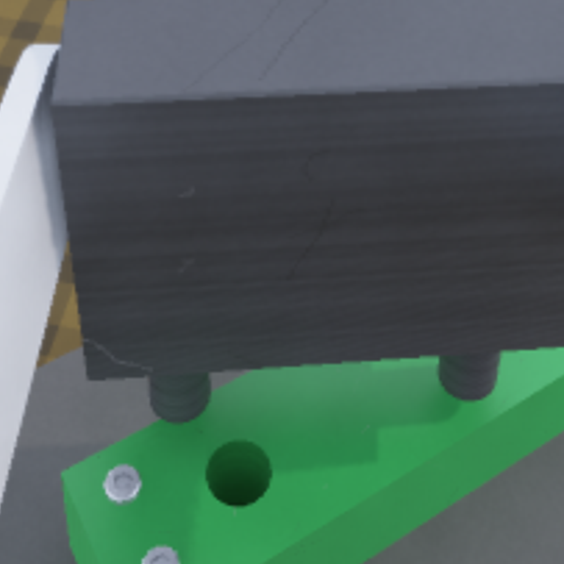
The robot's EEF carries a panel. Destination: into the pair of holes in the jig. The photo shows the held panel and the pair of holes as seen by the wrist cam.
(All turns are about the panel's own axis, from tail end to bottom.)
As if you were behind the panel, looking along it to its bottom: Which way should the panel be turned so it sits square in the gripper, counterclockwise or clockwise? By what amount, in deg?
Clockwise, 6°
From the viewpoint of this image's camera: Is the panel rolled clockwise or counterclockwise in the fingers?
Counterclockwise
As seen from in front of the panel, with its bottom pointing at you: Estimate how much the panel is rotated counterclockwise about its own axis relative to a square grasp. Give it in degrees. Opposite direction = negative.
-6
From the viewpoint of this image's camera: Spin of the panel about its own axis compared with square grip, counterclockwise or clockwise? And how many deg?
Counterclockwise, 6°
